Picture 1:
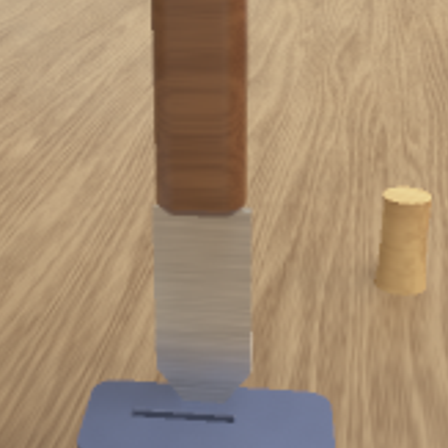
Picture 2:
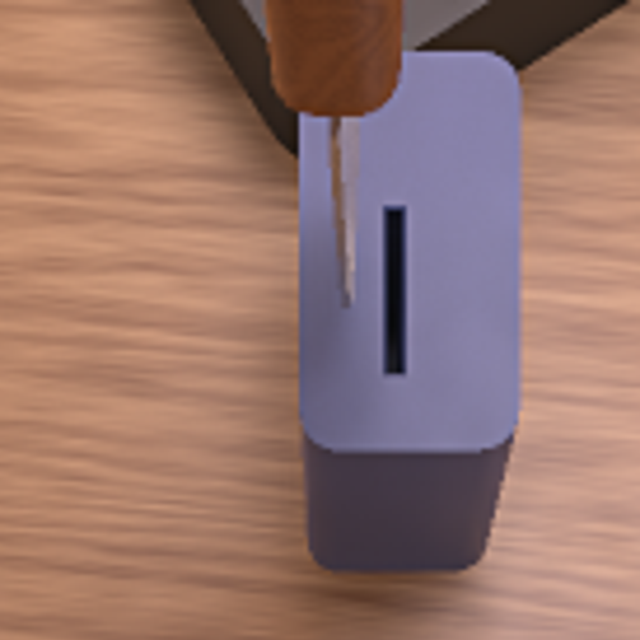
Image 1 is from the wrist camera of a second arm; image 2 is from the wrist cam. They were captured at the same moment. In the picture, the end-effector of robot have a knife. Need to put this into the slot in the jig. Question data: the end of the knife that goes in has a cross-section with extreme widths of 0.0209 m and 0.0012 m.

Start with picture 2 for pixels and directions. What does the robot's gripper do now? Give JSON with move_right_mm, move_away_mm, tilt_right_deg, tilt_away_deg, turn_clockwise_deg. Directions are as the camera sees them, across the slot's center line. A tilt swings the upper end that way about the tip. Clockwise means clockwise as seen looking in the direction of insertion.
{"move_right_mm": 6.0, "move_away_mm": -4.0, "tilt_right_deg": 2, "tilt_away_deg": 1, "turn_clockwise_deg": -3}
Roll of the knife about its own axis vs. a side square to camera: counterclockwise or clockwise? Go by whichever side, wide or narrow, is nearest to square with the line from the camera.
clockwise
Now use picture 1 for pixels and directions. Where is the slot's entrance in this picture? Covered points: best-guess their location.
(182, 415)
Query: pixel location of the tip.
(203, 401)
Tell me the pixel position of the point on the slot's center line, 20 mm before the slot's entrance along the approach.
(182, 334)
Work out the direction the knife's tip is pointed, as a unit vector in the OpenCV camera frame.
[0.05, 0.95, 0.32]
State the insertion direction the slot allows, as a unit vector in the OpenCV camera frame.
[0.04, 0.93, 0.36]
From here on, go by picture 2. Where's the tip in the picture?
(352, 259)
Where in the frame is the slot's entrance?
(394, 290)
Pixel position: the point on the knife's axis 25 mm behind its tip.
(346, 152)
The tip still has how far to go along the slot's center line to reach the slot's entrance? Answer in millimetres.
0.2 mm
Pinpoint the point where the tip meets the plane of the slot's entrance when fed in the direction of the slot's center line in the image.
(352, 260)
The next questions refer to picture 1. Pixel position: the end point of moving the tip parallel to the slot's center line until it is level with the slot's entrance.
(203, 402)
